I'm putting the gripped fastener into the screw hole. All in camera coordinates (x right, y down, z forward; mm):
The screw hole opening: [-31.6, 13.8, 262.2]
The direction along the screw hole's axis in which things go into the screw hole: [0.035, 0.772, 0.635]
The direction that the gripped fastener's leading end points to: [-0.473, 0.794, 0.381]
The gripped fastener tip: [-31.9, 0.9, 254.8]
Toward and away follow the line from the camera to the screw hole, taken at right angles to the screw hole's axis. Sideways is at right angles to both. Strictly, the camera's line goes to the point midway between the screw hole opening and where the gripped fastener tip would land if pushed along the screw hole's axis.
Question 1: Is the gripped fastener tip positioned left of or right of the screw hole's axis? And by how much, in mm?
right, 1 mm

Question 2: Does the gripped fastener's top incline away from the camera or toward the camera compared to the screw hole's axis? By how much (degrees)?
away, 7.5°

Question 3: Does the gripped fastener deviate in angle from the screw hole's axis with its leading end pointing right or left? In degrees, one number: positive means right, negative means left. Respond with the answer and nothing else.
-32.2

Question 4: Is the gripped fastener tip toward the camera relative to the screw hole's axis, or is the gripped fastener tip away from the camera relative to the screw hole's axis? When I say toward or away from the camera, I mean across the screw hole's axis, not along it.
away
